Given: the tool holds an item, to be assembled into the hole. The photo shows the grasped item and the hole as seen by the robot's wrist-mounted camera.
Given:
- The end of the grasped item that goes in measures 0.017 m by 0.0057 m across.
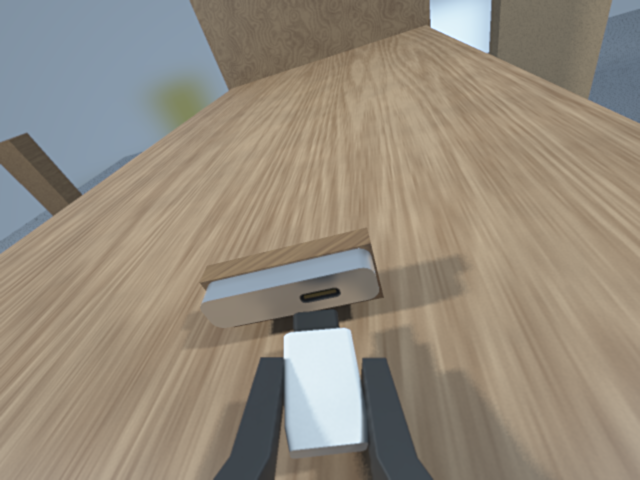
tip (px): (315, 314)
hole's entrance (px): (320, 295)
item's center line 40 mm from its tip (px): (327, 434)
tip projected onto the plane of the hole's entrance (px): (315, 296)
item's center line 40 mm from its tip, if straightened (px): (315, 432)
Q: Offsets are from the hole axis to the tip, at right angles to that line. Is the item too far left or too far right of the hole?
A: left
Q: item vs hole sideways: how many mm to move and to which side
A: 1.9 mm, right
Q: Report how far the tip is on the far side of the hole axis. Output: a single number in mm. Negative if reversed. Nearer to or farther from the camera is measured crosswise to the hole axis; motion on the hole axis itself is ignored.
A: 0.4
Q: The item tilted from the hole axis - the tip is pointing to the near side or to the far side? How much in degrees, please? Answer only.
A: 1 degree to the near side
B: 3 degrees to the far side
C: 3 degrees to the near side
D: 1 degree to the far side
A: C
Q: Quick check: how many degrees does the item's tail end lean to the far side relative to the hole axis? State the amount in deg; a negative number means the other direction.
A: 3
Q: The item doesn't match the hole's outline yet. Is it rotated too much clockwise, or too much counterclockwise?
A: It's rotated too much clockwise.
